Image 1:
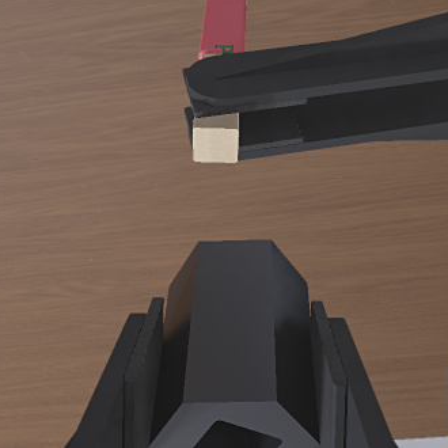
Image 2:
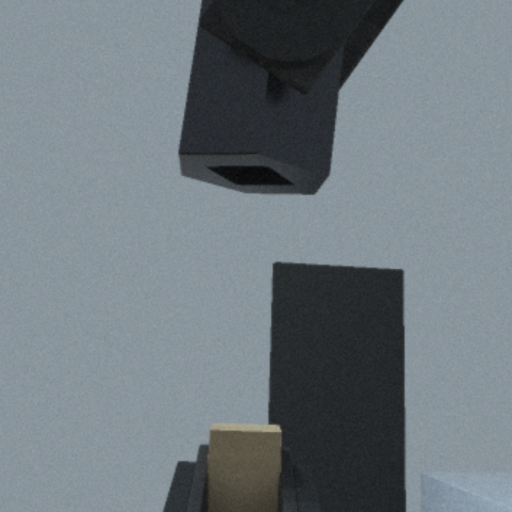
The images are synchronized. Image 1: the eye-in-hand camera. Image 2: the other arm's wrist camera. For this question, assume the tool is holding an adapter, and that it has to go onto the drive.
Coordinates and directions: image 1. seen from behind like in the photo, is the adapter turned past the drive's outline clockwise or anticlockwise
clockwise

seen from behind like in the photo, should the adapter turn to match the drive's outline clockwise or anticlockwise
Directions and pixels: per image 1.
anticlockwise

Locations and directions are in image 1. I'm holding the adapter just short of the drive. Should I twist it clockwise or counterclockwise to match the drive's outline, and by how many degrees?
Counterclockwise, 26.1 degrees.

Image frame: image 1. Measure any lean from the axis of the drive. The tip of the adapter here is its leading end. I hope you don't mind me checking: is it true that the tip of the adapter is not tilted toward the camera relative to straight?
Yes

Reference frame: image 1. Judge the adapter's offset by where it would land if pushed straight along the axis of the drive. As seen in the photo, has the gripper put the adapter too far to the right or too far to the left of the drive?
It has put it too far to the right.

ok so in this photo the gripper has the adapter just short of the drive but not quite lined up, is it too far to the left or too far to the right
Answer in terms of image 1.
too far to the right

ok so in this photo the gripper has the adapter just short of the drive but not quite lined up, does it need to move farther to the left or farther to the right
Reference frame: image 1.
farther to the left
